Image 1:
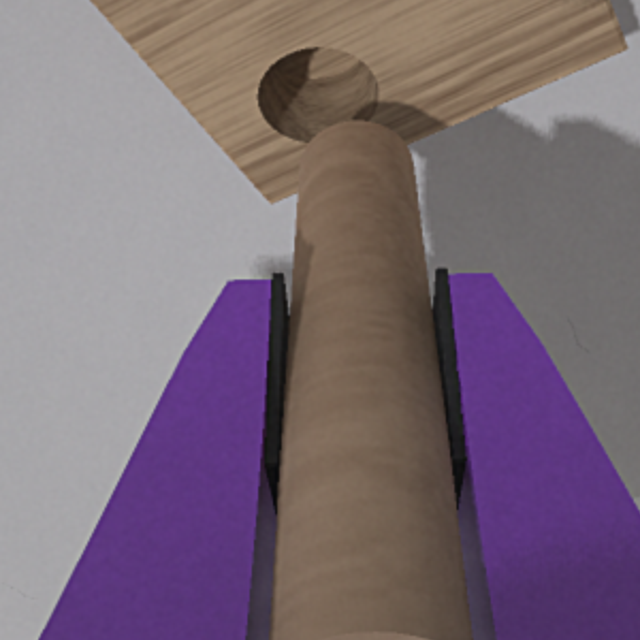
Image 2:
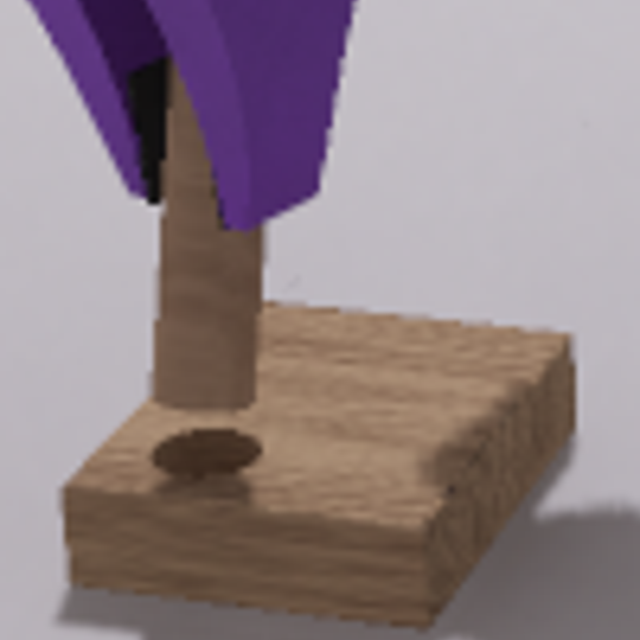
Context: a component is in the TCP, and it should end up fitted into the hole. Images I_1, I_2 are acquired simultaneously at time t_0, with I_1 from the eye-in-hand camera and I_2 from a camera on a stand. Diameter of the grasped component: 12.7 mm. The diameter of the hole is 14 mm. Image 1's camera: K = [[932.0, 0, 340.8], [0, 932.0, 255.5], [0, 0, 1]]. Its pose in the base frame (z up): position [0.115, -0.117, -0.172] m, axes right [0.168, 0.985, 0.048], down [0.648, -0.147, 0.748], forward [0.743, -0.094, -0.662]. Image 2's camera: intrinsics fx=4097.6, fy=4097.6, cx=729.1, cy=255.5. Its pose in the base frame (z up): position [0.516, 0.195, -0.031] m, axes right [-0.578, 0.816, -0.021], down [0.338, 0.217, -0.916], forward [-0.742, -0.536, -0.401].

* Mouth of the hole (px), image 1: (318, 97)
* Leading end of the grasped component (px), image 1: (356, 171)
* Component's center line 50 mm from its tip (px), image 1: (368, 560)
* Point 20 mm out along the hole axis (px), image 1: (324, 223)
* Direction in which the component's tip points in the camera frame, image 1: [0.00, -0.60, 0.80]
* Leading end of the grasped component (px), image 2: (202, 398)
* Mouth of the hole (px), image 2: (205, 453)
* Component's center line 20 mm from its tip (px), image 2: (212, 240)
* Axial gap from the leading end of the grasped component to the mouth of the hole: 10 mm
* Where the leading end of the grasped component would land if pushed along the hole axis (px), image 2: (208, 469)
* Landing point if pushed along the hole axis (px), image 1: (351, 114)

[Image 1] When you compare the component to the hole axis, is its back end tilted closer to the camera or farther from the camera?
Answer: Closer

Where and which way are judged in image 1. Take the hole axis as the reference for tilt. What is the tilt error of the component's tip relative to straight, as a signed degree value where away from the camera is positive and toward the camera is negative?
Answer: +12°

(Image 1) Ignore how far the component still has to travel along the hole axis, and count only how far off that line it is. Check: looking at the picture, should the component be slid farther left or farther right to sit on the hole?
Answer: Farther left

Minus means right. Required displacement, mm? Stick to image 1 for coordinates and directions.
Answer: 4 mm

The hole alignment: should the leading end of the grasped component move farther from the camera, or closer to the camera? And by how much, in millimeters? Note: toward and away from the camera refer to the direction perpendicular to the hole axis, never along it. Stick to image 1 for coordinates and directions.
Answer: Closer, 3 mm

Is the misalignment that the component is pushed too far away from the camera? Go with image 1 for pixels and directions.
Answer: Yes

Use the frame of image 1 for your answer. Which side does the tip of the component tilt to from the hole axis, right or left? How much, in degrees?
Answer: Right, 2°

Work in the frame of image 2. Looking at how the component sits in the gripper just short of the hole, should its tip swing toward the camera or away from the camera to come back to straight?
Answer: Its tip should swing 9° away from the camera.
